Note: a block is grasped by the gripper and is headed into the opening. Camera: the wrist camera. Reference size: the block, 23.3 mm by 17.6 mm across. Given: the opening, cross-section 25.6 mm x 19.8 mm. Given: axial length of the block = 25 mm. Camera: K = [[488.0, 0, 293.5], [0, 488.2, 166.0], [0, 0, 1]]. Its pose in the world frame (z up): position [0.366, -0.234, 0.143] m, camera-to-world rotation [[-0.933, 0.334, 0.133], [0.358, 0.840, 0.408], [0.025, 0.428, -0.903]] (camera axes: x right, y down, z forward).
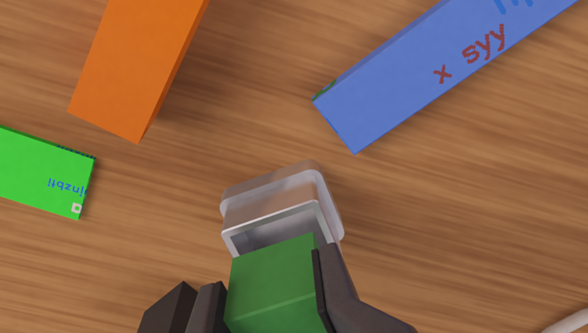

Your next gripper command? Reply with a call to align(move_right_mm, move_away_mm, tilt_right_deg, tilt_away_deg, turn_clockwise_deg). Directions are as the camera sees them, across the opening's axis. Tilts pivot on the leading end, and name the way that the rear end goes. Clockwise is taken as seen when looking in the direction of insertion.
align(-0.1, -0.4, 0, -1, 0)
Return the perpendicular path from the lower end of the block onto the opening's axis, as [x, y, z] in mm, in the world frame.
[0.0, -0.4, 0.0]
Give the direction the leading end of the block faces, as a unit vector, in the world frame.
[-0.01, -0.01, -1.00]
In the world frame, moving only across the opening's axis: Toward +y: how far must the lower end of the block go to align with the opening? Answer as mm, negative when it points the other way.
-0.4
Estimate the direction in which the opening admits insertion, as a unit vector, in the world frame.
[0.00, 0.00, -1.00]
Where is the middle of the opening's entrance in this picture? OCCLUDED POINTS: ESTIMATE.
x=283, y=249
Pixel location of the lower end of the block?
x=283, y=268
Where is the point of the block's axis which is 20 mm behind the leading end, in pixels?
x=284, y=319
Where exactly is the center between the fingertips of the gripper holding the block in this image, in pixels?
x=279, y=292
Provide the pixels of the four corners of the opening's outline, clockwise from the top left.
x=229, y=236, x=312, y=208, x=335, y=261, x=256, y=287
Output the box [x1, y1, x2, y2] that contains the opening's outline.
[229, 208, 335, 287]
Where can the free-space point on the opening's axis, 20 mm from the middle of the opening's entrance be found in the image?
x=283, y=294
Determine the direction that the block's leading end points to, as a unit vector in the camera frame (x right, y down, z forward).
[-0.02, -0.44, 0.90]
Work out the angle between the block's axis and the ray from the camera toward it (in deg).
38°
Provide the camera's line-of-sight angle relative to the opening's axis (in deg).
35°
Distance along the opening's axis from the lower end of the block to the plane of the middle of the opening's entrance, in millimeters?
8.4 mm
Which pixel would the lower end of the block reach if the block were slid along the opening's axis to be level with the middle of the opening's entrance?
x=283, y=250
